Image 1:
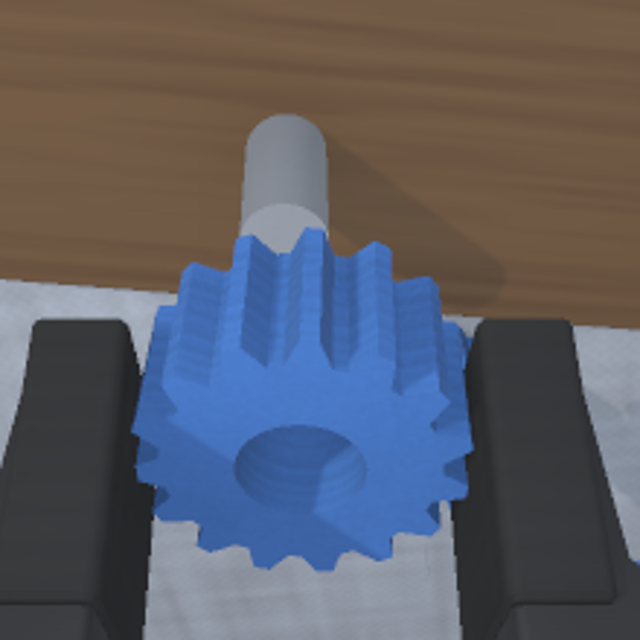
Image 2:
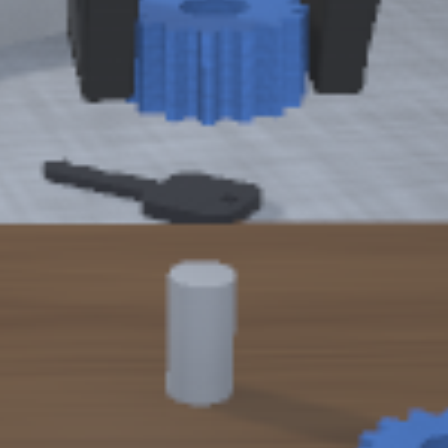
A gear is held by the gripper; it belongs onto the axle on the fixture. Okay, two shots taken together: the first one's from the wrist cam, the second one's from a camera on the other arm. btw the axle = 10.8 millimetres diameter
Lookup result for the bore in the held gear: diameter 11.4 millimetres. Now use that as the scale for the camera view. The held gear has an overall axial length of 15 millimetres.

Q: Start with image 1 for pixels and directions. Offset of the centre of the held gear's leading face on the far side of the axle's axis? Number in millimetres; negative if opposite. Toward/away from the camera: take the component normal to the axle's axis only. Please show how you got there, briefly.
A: Image 1: leading end at (305, 356), axle at (284, 242)
Image 2: leading end at (215, 94), axle at (202, 274)
Let g be the gap along the axis, d the offset away from image 1's camera, and s the offset to the right in image 1
s ≈ 2.4 mm
In image 1 it looks 10.7 mm out along the axis: 0.58 g + 0.82 d - 0.01 s = 10.7
In image 2 it looks 28.6 mm out along the axis: 0.92 g - 0.39 d + 0.07 s = 28.6
Solving: g = 28.0 mm, d = -6.8 mm
Final answer: -6.8

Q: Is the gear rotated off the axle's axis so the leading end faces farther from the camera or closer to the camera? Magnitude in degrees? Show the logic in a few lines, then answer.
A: If it were straight, the gear would be seen about 42° from end-on
It's seen about 42° from end-on
Its tail end leans 42 - 42 = 0°
Final answer: 0°

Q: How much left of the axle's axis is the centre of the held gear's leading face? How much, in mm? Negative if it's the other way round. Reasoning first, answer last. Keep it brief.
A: Leading end at (305, 356), axle at (284, 242)
Gap along the axis ≈ 28.1 mm
Pushed straight on, it lands at (305, 193)
Its miss has a component of 20.3 px right
Scale that way ≈ 8.49 px/mm
Offset = 20.3 / 8.49 = 2.4 mm
Final answer: -2.4

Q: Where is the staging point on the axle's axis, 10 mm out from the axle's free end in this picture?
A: (283, 294)

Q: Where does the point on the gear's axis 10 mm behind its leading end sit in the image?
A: (302, 432)

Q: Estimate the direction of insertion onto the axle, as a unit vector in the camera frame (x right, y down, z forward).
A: [0.00, -0.72, 0.69]

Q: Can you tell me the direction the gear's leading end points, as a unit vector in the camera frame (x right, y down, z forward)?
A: [0.03, -0.73, 0.69]

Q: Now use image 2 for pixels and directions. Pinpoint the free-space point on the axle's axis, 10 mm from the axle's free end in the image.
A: (204, 216)

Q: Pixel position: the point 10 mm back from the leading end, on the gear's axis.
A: (214, 34)

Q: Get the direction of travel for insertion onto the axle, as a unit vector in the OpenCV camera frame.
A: [-0.03, 0.95, 0.33]

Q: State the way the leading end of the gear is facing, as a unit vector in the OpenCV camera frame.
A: [0.00, 0.94, 0.33]

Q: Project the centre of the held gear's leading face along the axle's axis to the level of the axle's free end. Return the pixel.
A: (210, 257)

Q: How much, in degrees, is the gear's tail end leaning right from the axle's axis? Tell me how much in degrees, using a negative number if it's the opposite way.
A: -2

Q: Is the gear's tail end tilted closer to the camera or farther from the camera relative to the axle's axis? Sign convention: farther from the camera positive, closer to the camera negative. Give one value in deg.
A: 0
